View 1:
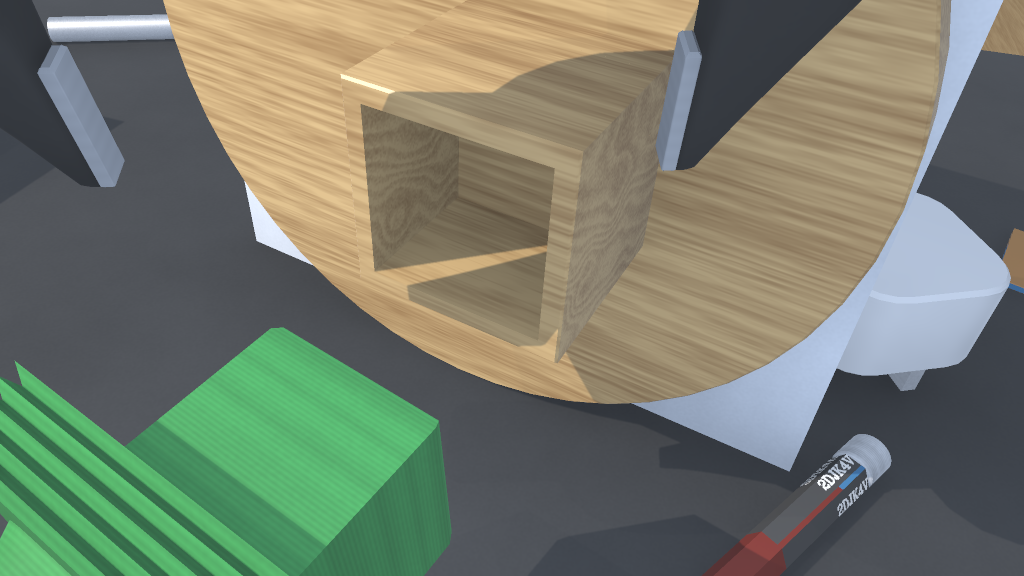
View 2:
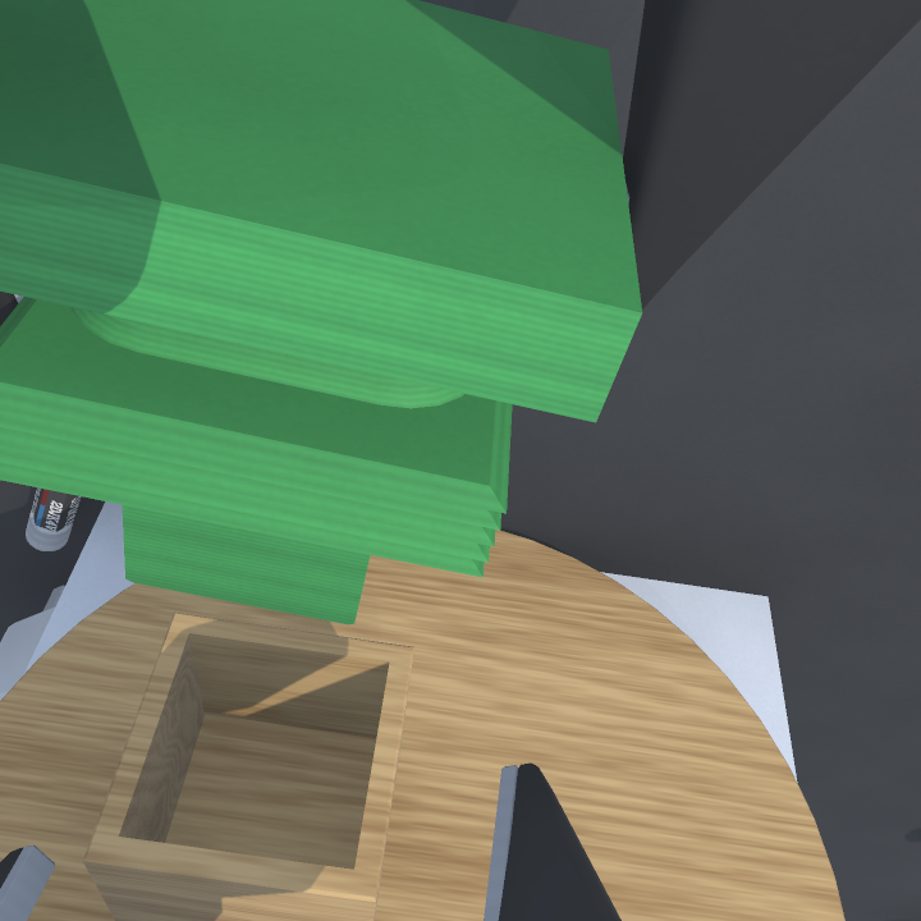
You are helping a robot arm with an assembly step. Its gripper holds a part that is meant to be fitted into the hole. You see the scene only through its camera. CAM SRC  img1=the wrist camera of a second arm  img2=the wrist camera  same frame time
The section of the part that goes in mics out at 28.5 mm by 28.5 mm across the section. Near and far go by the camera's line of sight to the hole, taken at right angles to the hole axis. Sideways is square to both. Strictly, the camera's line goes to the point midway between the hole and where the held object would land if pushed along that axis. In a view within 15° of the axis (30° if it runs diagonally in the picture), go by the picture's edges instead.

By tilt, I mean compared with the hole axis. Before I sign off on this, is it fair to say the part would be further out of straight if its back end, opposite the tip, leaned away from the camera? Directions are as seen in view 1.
Yes
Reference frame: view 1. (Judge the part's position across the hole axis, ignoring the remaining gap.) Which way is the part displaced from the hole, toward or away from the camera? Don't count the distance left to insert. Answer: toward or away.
away
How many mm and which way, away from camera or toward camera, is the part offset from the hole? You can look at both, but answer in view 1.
14.0 mm away from the camera.
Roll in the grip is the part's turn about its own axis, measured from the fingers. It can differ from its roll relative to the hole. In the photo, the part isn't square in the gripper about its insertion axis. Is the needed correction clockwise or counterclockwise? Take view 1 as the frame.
Counterclockwise
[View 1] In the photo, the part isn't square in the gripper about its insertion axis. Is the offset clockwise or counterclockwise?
Clockwise
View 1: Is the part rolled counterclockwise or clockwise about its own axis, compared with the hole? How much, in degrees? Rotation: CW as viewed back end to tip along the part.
0.5 deg counterclockwise
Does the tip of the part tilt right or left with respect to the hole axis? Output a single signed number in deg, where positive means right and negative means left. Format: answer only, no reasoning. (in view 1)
+2.2
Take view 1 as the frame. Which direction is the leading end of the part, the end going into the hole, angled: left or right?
right
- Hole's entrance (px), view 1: (452, 226)
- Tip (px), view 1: (370, 432)
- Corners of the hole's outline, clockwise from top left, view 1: (360, 103), (554, 168), (538, 340), (374, 271)
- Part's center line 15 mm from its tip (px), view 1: (292, 511)
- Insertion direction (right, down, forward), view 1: [0.49, -0.55, 0.68]
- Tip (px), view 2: (266, 526)
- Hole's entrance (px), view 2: (265, 742)
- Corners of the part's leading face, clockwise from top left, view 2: (196, 440), (378, 478), (348, 624), (133, 582)
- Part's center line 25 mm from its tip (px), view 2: (282, 385)
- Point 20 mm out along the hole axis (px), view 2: (258, 672)
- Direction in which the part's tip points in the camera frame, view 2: [-0.21, 0.71, 0.67]
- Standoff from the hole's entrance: 0.0264 m
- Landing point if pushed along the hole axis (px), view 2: (274, 629)
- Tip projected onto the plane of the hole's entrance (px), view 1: (468, 323)
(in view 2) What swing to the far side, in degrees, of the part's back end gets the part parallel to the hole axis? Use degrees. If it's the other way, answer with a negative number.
-2.9
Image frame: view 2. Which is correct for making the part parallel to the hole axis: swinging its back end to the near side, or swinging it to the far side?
Near side
